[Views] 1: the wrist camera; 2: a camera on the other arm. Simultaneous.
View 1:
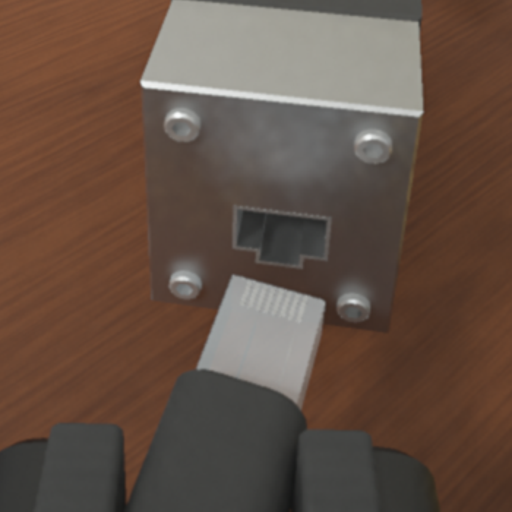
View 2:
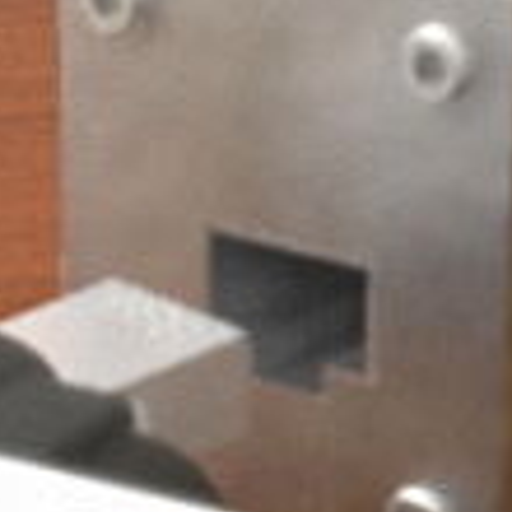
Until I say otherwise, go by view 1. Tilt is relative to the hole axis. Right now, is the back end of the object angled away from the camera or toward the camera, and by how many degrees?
Away from the camera, 2 degrees
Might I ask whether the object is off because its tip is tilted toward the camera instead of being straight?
Yes
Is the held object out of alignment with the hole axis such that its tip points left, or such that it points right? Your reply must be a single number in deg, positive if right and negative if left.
9
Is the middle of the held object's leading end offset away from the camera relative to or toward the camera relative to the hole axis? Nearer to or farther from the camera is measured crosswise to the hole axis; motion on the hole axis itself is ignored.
toward
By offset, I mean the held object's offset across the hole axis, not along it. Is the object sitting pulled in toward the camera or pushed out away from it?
Pulled in toward the camera, 0.9 mm.
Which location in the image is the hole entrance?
[280, 233]
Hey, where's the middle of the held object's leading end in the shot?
[277, 303]
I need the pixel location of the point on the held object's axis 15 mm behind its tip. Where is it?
[241, 415]
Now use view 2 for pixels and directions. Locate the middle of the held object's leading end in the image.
[182, 353]
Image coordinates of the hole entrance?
[288, 302]
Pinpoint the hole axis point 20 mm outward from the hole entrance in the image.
[90, 405]
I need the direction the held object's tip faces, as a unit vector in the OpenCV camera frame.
[0.78, -0.36, 0.51]
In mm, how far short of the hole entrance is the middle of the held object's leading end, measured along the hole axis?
12.1 mm
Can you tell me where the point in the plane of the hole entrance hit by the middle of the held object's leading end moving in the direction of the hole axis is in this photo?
[299, 292]
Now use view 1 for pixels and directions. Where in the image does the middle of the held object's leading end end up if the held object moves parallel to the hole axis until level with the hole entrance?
[287, 229]
